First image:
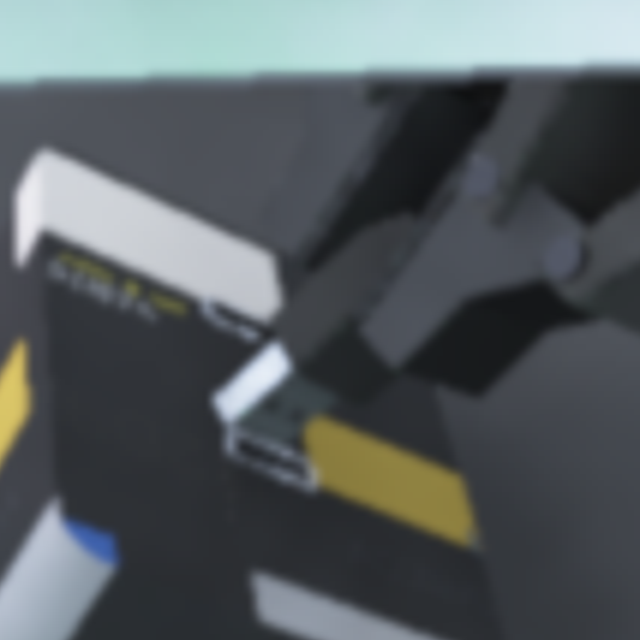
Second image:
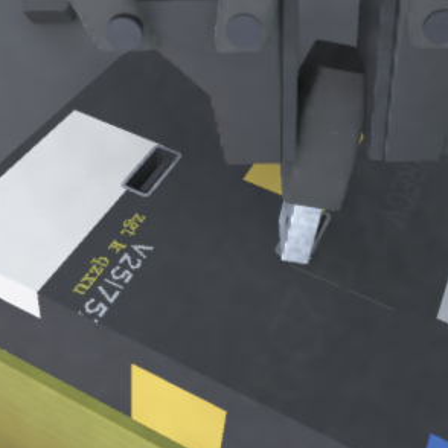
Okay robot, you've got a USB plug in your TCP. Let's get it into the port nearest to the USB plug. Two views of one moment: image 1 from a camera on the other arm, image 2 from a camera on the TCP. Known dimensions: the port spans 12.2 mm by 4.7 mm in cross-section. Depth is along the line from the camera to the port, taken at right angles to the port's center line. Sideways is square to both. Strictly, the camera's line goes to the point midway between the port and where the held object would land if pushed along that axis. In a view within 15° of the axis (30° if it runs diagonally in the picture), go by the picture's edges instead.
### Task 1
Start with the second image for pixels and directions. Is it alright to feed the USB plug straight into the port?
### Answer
No. Swing the USB plug's rear end 15° toward the camera, pivoting on its tip. Roll it 22° clockwise, as seen from its rear end. Move the USB plug 1.5 mm right and 5.1 mm away from the camera. Then slide it straight in.
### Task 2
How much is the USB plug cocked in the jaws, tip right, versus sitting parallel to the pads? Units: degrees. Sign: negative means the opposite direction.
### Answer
-12
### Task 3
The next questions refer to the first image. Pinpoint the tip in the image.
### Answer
[247, 426]
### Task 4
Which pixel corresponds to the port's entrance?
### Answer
[270, 458]
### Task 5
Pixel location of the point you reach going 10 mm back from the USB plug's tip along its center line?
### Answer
[302, 376]
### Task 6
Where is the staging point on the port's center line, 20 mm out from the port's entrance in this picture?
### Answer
[352, 343]
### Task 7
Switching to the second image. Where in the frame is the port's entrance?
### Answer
[303, 233]
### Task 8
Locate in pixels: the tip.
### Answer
[292, 241]
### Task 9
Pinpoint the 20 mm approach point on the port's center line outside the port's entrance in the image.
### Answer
[322, 150]
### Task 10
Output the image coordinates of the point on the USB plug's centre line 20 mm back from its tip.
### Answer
[318, 138]
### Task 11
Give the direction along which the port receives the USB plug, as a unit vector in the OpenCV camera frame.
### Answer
[-0.10, 0.77, 0.63]
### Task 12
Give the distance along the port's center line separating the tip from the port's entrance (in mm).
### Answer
2.9
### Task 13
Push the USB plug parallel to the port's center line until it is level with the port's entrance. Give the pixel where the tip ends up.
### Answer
[290, 252]
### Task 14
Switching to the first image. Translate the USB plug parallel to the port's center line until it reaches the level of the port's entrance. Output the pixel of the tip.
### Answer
[236, 442]
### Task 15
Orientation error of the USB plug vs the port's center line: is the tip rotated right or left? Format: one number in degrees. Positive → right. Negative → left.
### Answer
-13
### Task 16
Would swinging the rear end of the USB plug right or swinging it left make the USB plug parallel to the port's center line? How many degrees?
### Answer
13° left
